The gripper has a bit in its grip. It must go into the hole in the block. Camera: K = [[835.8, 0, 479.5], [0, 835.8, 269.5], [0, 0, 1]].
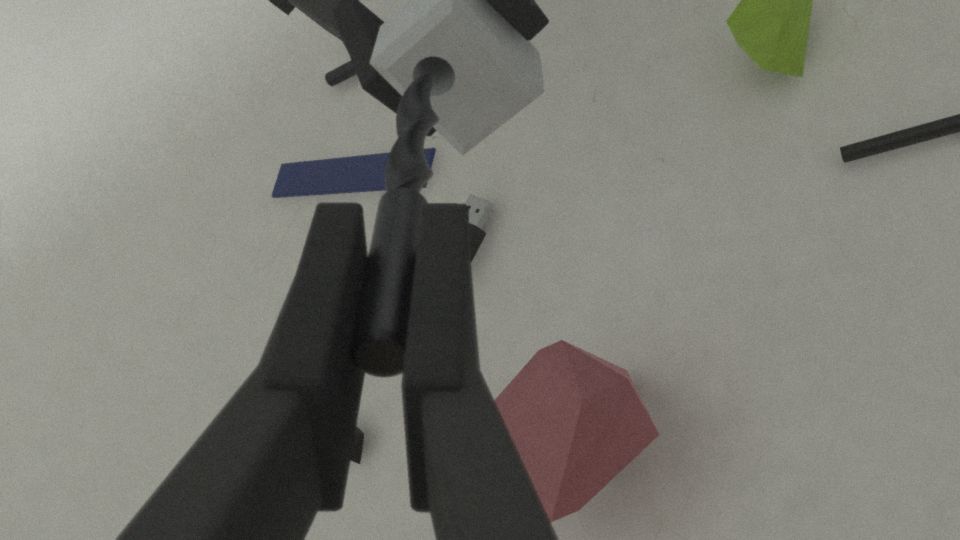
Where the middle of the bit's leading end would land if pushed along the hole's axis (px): [424, 76]
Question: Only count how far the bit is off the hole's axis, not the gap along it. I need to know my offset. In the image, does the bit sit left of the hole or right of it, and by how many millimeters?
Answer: Left of it, 2 mm
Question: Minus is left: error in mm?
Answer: -2 mm
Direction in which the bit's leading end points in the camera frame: [0.01, -0.60, 0.80]
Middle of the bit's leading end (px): [421, 91]
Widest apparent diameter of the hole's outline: 42 px
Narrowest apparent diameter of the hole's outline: 39 px
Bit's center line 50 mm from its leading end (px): [398, 243]
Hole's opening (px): [433, 76]
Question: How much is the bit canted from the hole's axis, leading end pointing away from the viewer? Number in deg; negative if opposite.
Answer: 0
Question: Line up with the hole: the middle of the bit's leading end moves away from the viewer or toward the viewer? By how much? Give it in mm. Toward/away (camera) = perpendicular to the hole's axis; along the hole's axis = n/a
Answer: 0 mm
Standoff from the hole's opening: 7 mm
